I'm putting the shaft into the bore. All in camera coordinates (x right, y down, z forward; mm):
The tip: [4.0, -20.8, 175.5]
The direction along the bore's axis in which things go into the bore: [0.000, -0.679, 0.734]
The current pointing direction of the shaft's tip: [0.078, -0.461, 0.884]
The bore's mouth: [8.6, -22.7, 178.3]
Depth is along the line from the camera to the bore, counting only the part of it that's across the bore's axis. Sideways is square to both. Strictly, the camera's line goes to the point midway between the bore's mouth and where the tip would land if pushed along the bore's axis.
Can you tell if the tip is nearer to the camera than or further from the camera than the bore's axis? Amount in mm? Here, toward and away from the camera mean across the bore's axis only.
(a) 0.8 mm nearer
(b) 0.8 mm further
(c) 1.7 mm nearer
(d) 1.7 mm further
a
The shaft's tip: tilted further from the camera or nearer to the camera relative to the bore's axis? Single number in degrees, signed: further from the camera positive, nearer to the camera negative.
15
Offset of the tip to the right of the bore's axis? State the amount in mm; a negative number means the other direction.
-4.5
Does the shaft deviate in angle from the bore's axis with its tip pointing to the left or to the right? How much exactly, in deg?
Right, 4 degrees
